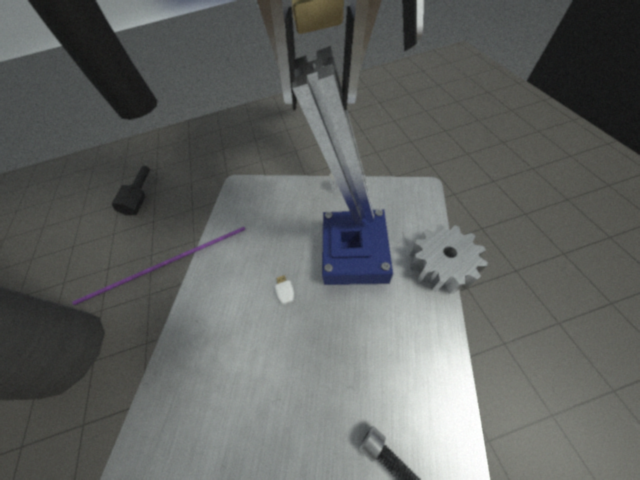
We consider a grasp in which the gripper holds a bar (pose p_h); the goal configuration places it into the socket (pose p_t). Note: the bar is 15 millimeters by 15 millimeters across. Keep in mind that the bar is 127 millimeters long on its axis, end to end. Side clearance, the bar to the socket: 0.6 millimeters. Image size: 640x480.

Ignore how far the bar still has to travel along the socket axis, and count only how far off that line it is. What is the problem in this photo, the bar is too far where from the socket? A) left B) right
B
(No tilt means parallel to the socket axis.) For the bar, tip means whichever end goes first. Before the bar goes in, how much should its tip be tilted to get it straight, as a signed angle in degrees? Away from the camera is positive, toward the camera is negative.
-11°
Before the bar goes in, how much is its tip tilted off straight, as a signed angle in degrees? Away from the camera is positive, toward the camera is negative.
+11°
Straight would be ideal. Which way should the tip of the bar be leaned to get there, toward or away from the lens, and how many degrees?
Toward the lens, 11°
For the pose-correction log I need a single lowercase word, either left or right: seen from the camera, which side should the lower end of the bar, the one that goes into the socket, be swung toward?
left
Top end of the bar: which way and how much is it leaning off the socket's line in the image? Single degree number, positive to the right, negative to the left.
-11°
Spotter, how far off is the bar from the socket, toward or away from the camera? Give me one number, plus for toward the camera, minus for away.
-16.4 mm
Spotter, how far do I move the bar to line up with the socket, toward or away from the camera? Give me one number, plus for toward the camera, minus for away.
+16.4 mm
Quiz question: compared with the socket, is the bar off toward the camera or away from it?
Away from it
